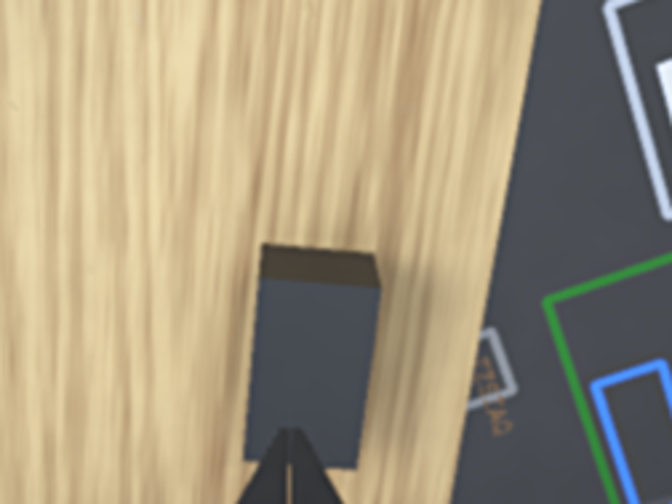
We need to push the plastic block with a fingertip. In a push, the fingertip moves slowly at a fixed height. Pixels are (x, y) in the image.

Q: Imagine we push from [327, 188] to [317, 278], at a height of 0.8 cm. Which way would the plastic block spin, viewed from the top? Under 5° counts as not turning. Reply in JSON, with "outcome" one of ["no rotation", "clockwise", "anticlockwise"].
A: {"outcome": "no rotation"}
